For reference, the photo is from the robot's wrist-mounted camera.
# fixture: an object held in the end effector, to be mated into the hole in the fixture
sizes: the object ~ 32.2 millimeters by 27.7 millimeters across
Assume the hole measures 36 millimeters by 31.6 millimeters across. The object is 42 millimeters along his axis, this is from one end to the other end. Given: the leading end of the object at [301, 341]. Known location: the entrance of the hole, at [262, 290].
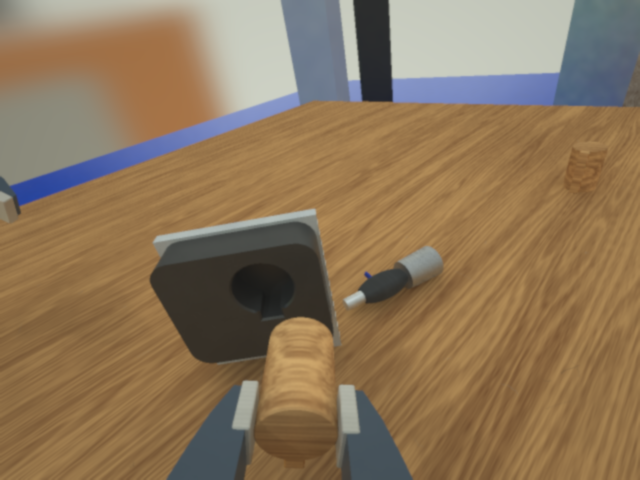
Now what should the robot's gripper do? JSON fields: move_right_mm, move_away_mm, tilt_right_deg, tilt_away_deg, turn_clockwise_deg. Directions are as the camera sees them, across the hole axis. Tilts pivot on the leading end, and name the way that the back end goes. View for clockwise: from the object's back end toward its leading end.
{"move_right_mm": -19.5, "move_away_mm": -3.0, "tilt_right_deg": 3, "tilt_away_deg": 5, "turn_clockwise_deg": -14}
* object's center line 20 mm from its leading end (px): [299, 379]
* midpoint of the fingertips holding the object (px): [298, 400]
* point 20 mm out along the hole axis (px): [258, 319]
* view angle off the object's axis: 44°
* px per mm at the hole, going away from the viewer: 1.5
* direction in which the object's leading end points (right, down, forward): [-0.01, -0.45, 0.89]
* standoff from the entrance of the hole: 29 mm
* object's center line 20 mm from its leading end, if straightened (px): [301, 382]
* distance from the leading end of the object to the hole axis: 20 mm
